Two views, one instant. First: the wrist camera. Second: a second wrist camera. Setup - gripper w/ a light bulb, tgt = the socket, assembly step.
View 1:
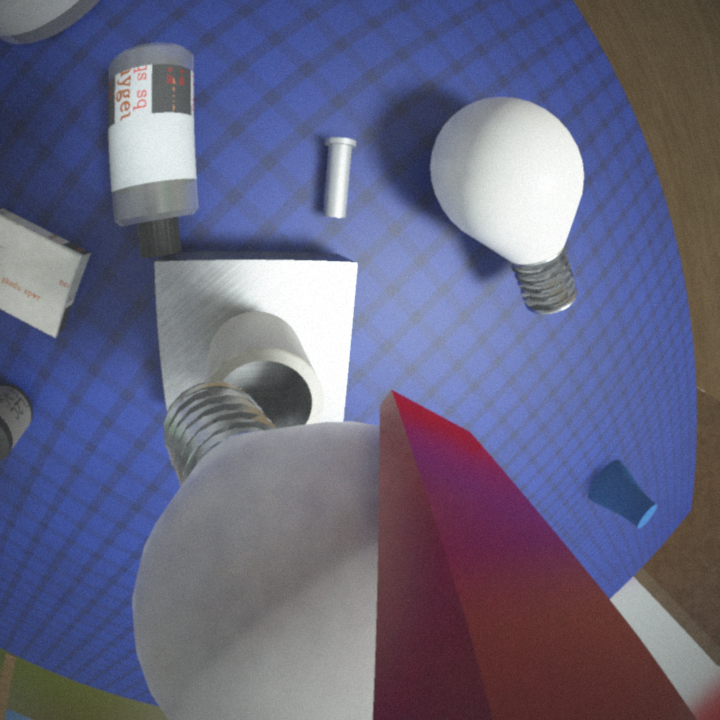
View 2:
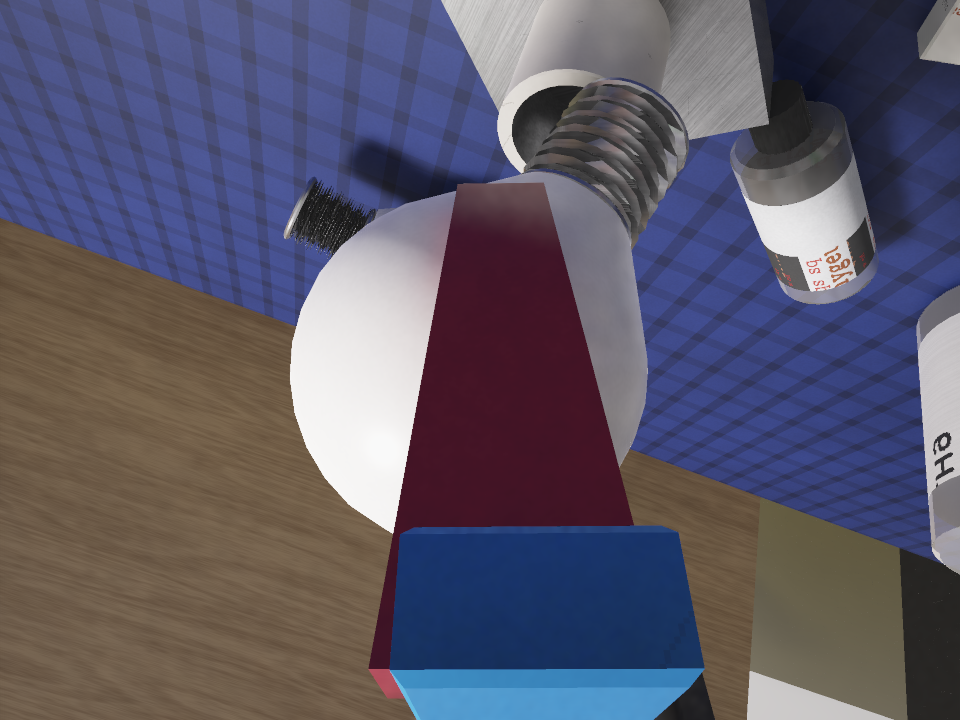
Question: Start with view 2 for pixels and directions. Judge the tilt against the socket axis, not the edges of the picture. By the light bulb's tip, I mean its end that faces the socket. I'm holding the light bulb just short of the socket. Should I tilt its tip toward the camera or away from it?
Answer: Away from the camera.

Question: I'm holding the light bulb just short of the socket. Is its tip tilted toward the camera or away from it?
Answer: Toward the camera.

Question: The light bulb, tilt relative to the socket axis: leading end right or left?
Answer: right

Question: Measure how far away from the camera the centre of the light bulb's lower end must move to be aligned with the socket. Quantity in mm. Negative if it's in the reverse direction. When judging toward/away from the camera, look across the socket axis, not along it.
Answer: 9

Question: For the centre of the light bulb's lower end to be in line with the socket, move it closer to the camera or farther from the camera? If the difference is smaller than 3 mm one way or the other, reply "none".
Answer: farther

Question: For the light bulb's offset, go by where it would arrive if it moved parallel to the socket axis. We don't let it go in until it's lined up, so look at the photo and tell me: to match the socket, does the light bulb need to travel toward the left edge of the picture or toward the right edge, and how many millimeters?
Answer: Toward the left edge, 11 mm

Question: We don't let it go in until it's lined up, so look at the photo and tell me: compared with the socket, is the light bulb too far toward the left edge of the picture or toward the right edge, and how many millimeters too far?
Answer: Toward the right edge, 11 mm
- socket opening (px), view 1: (263, 406)
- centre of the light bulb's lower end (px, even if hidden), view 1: (209, 424)
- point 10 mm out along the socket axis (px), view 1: (267, 426)
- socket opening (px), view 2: (571, 139)
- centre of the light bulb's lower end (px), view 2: (630, 128)
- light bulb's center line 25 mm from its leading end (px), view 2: (569, 220)
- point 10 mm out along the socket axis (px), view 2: (561, 171)
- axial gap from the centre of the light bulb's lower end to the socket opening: 4 mm
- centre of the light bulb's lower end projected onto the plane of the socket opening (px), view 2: (633, 115)
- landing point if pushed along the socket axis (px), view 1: (210, 416)

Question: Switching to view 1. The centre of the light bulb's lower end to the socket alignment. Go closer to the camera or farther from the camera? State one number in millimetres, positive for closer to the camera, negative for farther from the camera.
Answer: 2

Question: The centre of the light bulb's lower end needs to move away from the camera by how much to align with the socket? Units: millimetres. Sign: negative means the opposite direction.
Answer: -2
